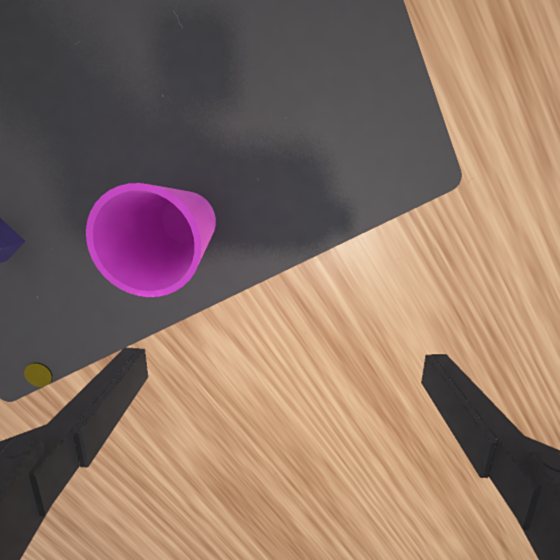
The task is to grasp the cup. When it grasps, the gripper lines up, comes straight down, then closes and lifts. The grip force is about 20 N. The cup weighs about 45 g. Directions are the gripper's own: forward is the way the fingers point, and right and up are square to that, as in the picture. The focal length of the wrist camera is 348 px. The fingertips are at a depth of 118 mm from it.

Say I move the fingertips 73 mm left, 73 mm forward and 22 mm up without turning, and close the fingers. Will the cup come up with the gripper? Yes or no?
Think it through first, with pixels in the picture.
Open fingertips: [58, 248] and [235, 251]
Their height above the table: 86 mm
Way in: clear.
Between the pads: nothing. They close 2 mm short of it.
Answer: No

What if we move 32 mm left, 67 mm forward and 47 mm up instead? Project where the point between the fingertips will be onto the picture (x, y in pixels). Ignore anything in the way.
[219, 202]

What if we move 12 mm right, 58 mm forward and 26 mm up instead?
[311, 251]
